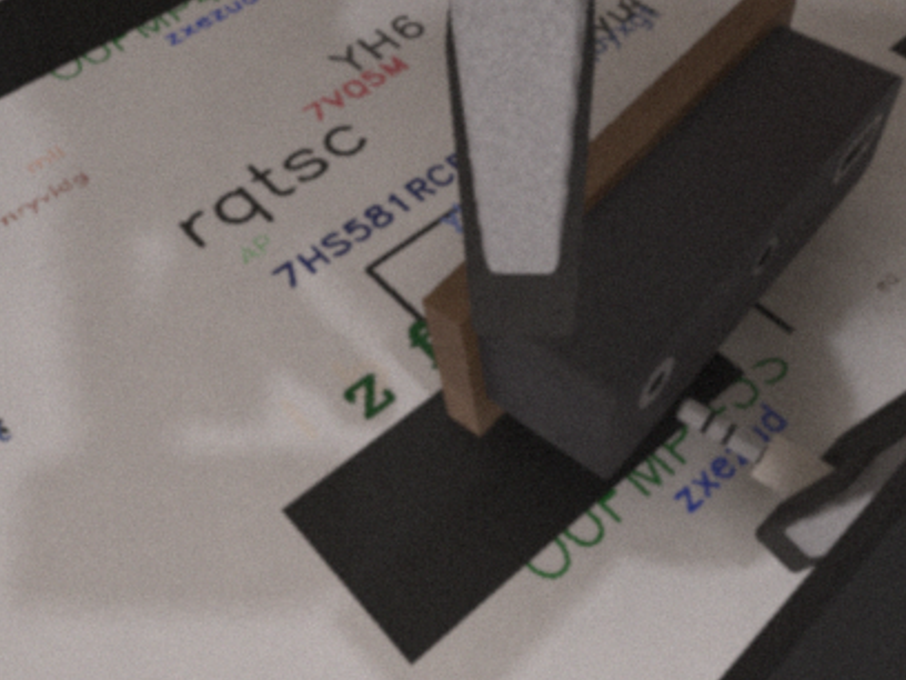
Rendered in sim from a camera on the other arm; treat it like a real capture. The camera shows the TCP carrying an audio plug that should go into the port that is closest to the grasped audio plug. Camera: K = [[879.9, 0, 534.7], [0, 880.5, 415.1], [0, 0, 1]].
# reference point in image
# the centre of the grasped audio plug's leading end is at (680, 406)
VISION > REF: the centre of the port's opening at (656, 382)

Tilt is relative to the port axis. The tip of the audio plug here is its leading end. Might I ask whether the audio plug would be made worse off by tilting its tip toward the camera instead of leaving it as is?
Yes

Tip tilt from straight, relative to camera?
9.1° toward the camera.

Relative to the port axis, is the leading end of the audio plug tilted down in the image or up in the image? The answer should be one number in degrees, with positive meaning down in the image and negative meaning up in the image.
1.7

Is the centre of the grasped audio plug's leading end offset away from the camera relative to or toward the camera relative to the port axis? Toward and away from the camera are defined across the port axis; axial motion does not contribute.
away

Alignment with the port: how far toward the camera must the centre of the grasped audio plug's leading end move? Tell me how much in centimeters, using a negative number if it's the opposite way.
0.22
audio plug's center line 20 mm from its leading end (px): (799, 476)
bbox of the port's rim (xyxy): [648, 370, 664, 394]
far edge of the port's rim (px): (659, 384)
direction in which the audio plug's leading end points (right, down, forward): [-0.84, -0.51, 0.19]
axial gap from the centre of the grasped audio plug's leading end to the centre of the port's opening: 0.46 cm
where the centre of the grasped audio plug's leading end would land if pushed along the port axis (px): (655, 390)
